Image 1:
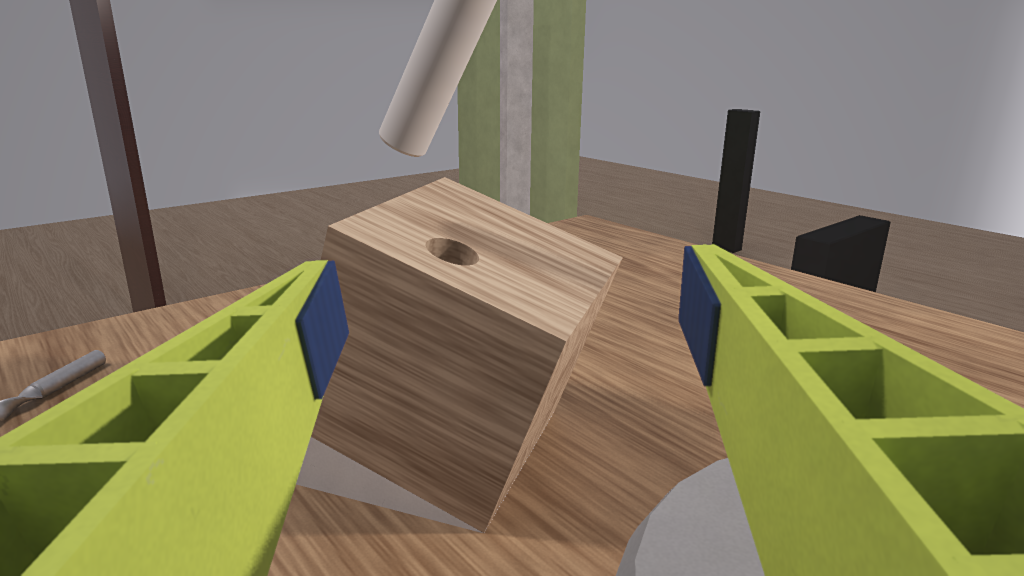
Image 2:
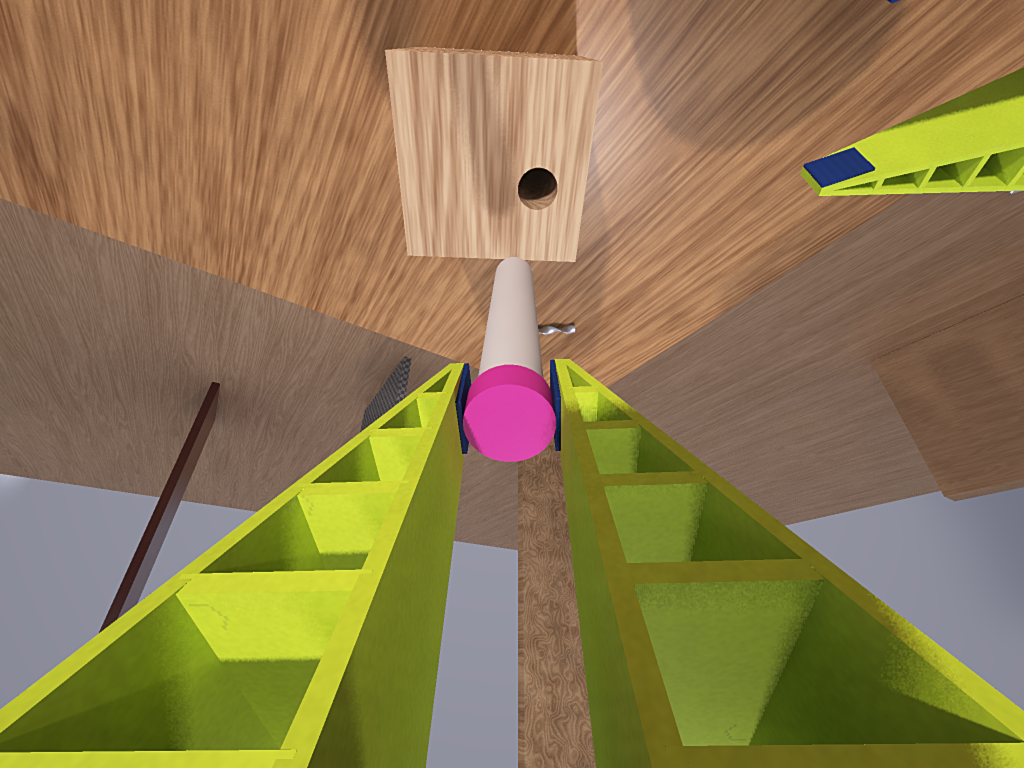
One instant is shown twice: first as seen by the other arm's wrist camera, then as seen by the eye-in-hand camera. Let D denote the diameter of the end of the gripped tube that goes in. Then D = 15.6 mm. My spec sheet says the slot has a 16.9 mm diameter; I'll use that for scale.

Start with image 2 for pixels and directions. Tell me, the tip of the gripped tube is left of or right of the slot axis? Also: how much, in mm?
Left, 13.5 mm

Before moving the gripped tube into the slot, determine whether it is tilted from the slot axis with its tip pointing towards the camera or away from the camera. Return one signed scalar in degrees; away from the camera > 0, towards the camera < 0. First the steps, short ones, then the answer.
If it were straight, the gripped tube would be seen about 24° from end-on
It's seen about 15° from end-on
Its back end leans 24 - 15 = 9° towards the camera, so its tip points away from the camera
So: 9

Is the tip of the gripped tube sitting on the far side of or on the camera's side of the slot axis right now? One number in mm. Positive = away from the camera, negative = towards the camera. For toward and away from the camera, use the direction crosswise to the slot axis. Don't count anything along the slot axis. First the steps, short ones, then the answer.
Image 2: tip at (513, 275), slot at (537, 189)
Image 1: tip at (401, 144), slot at (452, 251)
Let g be the gap along the axis, d the offset away from image 2's camera, and s the offset to the right in image 2
s ≈ -13.5 mm
In image 2 it looks 30.2 mm out along the axis: 0.25 g + 0.96 d + 0.13 s = 30.2
In image 1 it looks 26.8 mm out along the axis: 0.91 g + 0.07 d - 0.41 s = 26.8
Solving: g = 21.2 mm, d = 27.8 mm
So: 27.8
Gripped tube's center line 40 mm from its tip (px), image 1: (455, 22)
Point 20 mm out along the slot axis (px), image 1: (471, 191)
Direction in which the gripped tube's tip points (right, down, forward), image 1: [-0.46, 0.78, 0.43]
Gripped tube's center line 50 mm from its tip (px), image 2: (512, 316)
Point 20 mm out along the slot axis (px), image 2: (540, 203)
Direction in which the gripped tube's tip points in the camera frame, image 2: [0.01, -0.49, 0.87]
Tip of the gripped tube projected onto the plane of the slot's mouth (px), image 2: (513, 255)
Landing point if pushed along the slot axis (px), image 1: (385, 206)
